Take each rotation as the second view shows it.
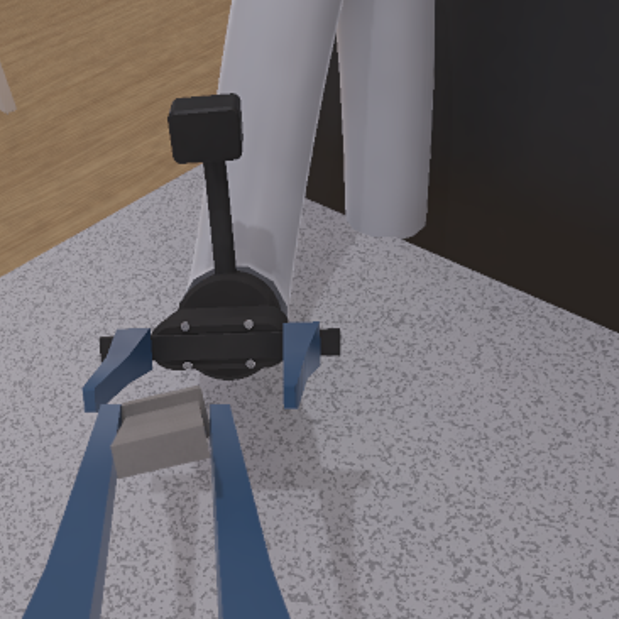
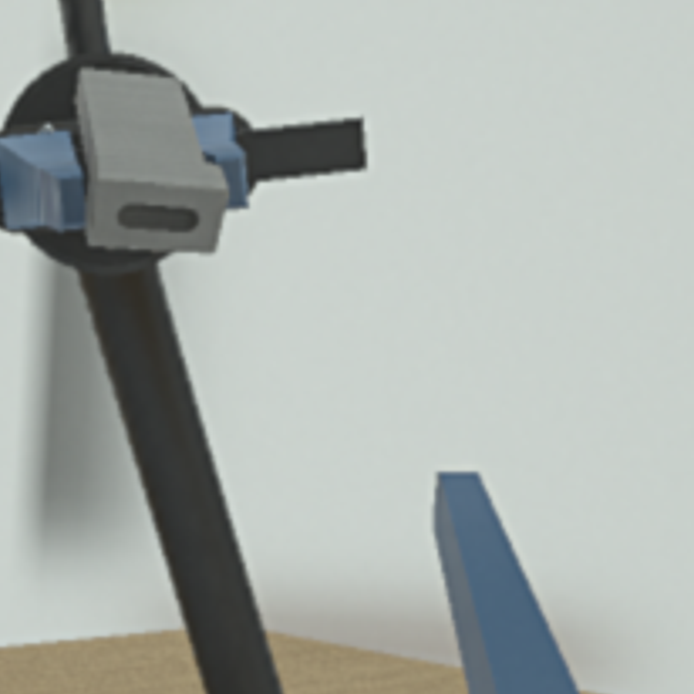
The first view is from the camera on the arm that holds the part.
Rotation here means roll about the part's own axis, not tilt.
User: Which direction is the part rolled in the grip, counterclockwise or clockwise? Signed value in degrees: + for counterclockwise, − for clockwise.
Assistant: -13
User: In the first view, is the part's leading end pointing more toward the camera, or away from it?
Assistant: away
